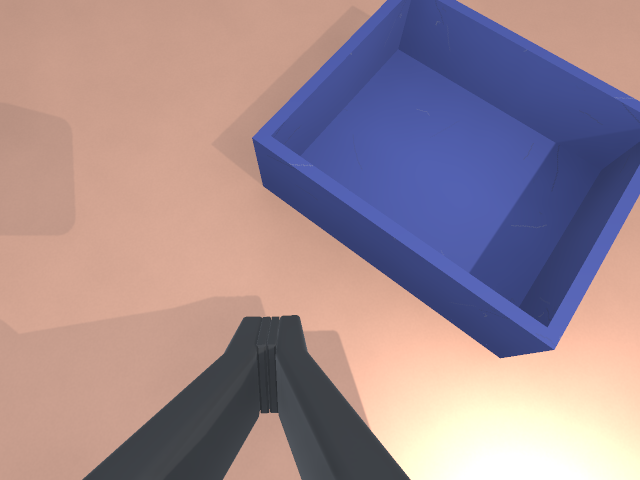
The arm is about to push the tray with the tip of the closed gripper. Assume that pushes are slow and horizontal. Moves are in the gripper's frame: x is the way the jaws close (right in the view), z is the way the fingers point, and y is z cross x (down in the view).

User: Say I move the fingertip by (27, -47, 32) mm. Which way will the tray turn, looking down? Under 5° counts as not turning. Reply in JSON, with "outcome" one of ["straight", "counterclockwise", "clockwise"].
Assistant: {"outcome": "clockwise"}

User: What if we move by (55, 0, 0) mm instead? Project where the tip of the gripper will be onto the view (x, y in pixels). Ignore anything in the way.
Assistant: (464, 340)

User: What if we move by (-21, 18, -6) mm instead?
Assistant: (197, 418)

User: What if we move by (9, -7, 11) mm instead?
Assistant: (305, 306)

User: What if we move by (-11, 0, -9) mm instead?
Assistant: (227, 366)

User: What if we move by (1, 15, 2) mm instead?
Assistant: (279, 390)
